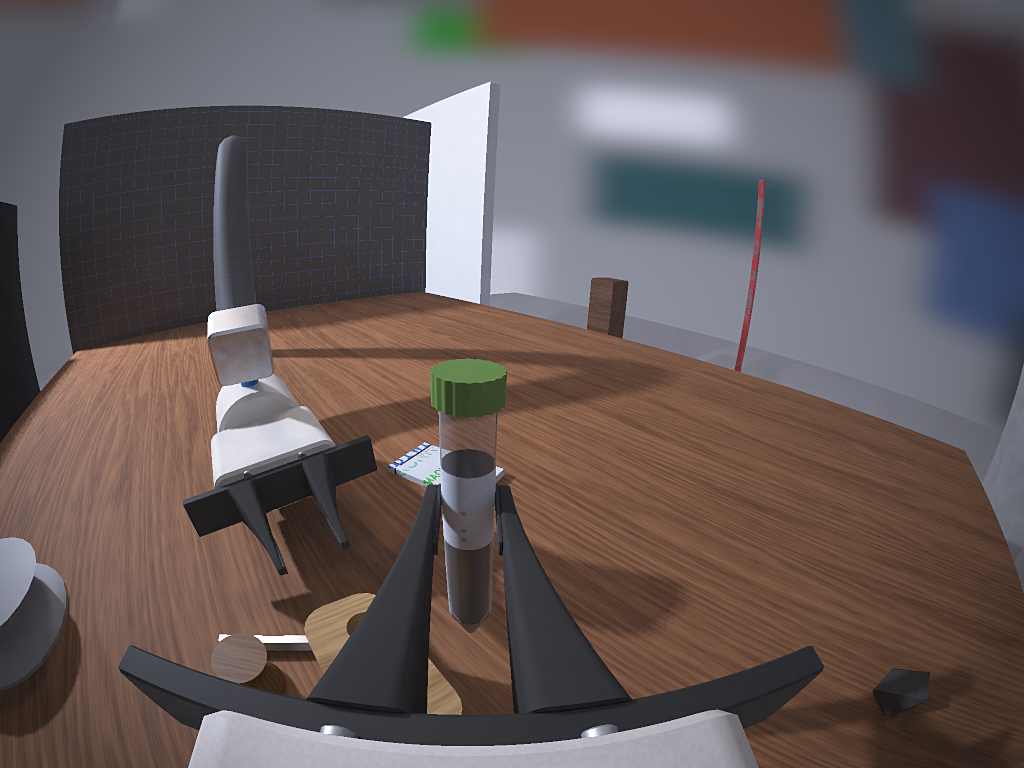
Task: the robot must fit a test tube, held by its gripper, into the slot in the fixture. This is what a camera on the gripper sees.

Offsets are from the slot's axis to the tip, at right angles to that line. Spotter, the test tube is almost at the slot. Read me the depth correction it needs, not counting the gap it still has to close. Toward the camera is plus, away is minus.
-15.5 mm
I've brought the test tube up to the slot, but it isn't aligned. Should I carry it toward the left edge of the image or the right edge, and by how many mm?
The left edge, 37.9 mm
